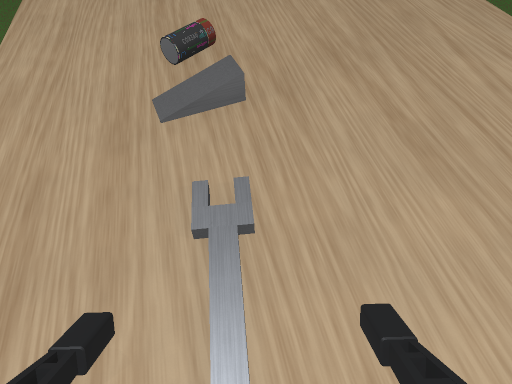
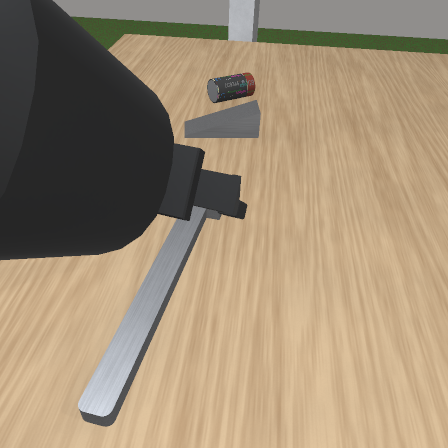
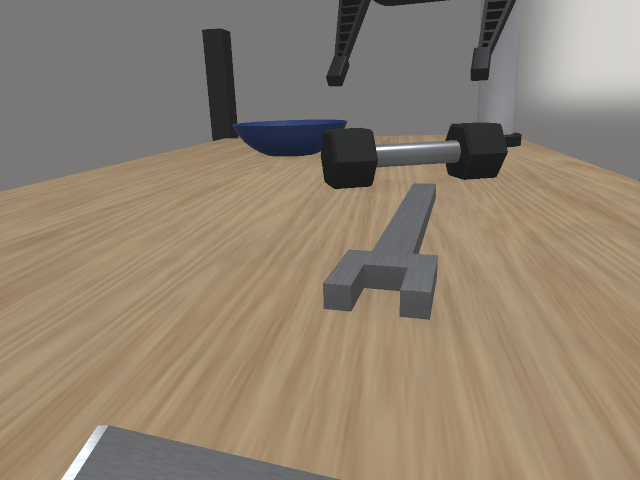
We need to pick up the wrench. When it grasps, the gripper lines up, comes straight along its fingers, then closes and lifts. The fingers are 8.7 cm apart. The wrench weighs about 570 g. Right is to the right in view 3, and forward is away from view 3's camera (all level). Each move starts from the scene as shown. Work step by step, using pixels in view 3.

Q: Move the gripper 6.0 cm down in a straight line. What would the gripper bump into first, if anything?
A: Path of the gripper's tip: [402, 78] to [400, 167]
Height above the table: 10.0 cm to 4.0 cm
Nothing is in the way.
Answer: Nothing

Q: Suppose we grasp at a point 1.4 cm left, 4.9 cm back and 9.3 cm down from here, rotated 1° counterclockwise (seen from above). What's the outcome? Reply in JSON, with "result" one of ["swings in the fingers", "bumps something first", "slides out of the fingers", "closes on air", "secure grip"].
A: Open fingertips: [326, 226] and [463, 236]
Their height above the table: 0.8 cm
Way in: clear.
The fingers overlap it by 1.1 cm from their tips.
Width at the pads: 2.0 cm
Once gripped, the pads press on it head-on.
Weight: about 570 g
Center of mass: [406, 229]
The pads can hold that.
Answer: {"result": "secure grip"}

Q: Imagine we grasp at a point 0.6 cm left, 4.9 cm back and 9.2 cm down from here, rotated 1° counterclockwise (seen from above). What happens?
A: Open fingertips: [337, 225] and [475, 235]
Their height above the table: 0.8 cm
Way in: clear.
The fingers overlap it by 1.0 cm from their tips.
Width at the pads: 2.1 cm
Once gripped, the pads press on it about 5° from head-on.
Weight: about 570 g
Center of mass: [406, 229]
The pads can hold that.
Answer: It's held firmly, and lifts cleanly.

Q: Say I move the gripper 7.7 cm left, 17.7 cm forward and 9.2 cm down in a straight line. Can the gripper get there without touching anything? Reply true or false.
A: Path of the gripper's tip: [402, 78] to [302, 176]
Height above the table: 10.0 cm to 0.8 cm
After 16.2 cm, a finger hits the dumbbell at [372, 139].
Answer: false

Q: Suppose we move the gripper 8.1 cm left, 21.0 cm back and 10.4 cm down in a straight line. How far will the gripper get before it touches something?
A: Path of the gripper's tip: [402, 78] to [246, 416]
Height above the table: 10.0 cm to -0.4 cm
After 23.2 cm, a finger hits the table at [404, 400].
Answer: About 23.2 cm
